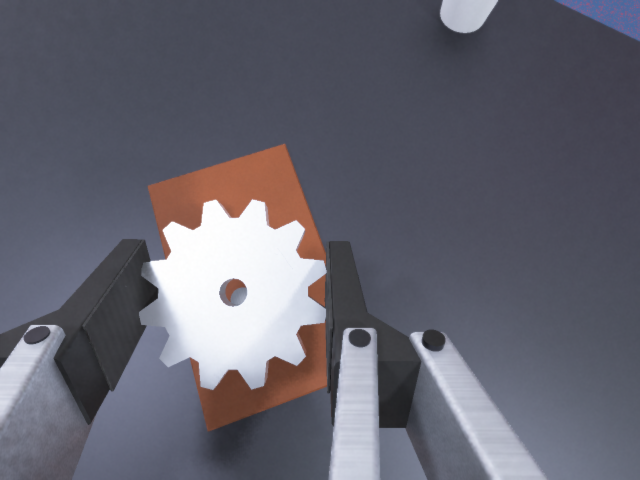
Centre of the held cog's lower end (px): [238, 291]
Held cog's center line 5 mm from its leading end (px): [235, 291]
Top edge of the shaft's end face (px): [242, 287]
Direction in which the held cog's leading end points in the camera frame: [0.00, 0.10, 0.99]
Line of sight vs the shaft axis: 13°
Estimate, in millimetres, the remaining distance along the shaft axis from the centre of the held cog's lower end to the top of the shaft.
Can't tell exactly from nearly end-on: about 1 to 15 mm. A side view would settle it.
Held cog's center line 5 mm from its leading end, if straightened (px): [235, 288]
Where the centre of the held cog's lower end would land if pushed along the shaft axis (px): [242, 294]
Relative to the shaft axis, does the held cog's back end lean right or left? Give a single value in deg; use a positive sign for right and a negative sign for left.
0
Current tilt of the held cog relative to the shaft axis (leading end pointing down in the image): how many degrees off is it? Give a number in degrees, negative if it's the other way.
-11
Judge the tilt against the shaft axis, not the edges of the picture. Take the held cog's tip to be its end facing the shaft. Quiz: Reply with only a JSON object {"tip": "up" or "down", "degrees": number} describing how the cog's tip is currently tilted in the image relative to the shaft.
{"tip": "up", "degrees": 11}
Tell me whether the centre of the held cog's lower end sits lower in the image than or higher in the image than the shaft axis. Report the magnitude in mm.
Higher, 1.4 mm
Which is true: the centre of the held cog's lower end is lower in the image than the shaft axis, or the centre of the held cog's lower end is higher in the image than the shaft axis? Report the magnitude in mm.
Higher, 1.4 mm
